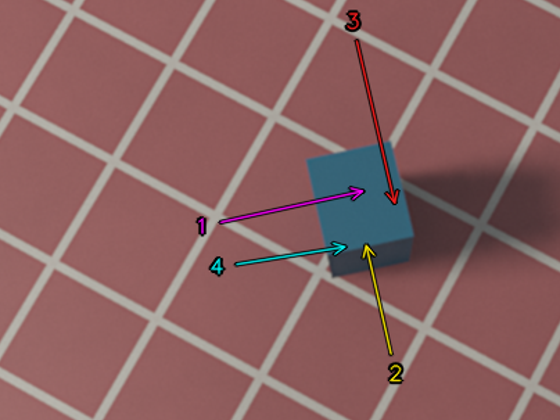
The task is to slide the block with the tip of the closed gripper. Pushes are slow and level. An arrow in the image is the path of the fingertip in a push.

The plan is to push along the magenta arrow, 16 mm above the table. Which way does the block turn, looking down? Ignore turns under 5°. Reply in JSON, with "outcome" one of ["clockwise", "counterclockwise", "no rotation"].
{"outcome": "clockwise"}
